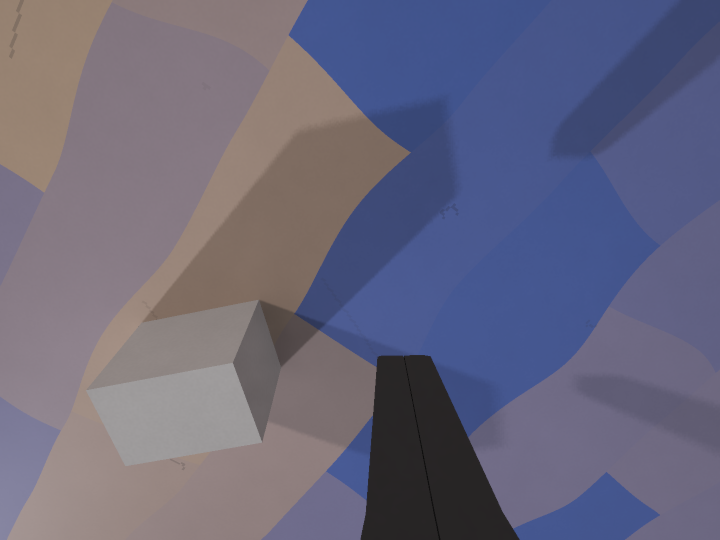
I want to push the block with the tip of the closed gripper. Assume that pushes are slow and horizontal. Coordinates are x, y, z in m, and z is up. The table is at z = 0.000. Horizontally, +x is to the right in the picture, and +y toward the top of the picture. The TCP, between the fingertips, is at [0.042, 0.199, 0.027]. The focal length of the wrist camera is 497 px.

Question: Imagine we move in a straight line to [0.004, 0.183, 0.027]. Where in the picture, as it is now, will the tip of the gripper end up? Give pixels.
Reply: [250, 418]

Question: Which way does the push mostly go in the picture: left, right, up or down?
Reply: left

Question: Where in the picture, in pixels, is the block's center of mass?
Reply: [196, 377]

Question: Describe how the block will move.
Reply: It slides, and turns clockwise by about 15° (seen from above).

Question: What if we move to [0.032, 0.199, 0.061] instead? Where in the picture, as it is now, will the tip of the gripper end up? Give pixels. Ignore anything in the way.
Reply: [365, 473]

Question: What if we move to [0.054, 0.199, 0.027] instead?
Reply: [452, 363]
